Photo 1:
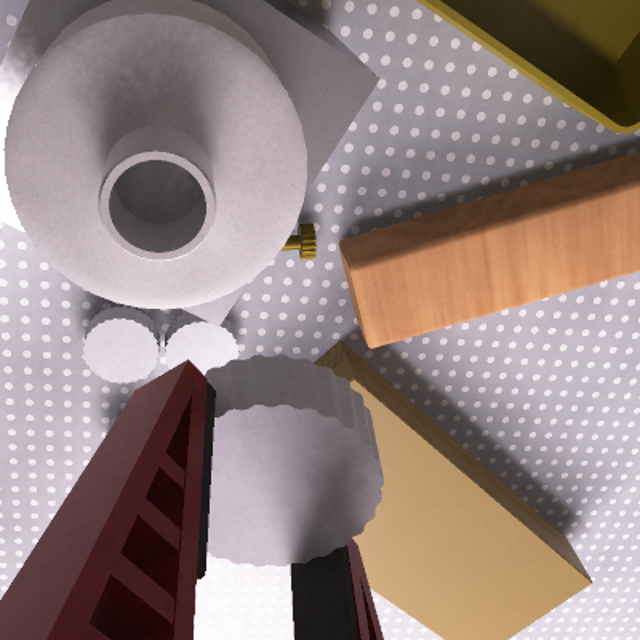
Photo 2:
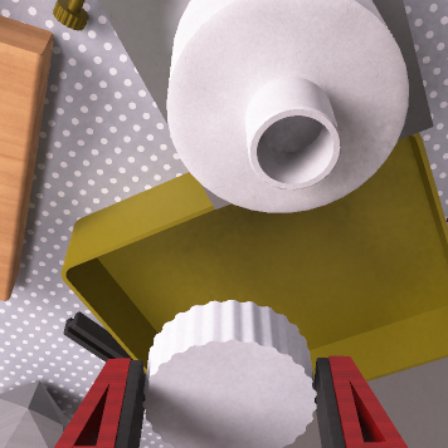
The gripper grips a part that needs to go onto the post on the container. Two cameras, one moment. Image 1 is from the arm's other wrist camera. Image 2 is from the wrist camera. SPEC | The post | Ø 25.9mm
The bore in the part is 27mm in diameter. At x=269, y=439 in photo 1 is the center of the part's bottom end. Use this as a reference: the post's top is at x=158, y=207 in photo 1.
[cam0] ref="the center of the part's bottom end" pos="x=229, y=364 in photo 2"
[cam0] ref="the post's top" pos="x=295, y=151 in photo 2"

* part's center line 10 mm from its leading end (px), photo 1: x=270, y=485
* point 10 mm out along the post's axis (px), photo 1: x=157, y=224
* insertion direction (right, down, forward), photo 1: [-0.11, -0.52, 0.85]
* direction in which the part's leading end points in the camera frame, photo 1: [-0.02, -0.59, 0.81]
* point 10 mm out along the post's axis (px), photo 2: x=298, y=170
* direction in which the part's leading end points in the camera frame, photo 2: [-0.02, -0.59, 0.81]
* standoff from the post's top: 71 mm
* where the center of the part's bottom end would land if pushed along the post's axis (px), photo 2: x=224, y=175
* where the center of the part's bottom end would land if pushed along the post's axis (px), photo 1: x=237, y=255
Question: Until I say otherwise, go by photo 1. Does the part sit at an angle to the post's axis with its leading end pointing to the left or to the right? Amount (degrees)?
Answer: right, 4.9°
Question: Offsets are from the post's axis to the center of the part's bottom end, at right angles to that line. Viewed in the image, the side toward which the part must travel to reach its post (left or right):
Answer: Left
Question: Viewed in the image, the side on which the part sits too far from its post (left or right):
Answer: Right
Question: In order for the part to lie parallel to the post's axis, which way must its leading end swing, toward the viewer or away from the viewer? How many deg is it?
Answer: away, 4.3°
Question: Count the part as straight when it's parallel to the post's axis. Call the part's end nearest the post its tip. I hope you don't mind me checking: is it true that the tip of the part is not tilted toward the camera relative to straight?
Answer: No
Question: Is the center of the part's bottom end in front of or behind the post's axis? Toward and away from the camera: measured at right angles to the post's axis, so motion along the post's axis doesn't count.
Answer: behind
